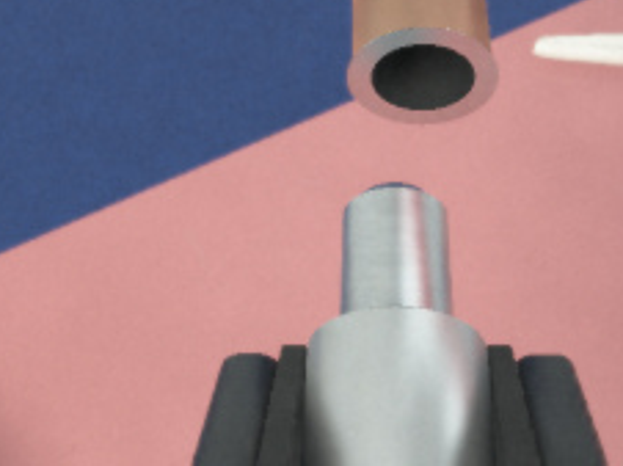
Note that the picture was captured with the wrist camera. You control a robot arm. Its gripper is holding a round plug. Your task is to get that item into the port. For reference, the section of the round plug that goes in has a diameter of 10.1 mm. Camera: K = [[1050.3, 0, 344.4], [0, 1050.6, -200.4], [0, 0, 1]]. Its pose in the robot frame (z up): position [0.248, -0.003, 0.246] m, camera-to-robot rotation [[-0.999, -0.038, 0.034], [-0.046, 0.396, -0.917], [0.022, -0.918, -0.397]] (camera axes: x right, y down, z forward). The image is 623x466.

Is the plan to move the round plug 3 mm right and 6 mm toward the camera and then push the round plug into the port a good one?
Yes. It's already straight, so go ahead.
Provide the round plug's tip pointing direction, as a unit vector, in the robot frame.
[0.02, -0.97, 0.24]
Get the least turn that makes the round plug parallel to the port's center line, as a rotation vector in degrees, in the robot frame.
[0, 0, 0]
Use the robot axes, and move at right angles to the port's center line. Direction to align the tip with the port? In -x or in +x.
-x
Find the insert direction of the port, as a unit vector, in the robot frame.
[0.03, -0.97, 0.24]
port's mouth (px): (422, 77)
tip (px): (395, 203)
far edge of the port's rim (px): (423, 110)
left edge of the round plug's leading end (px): (358, 203)
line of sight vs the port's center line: 52 deg
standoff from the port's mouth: 10 mm
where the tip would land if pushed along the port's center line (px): (393, 118)
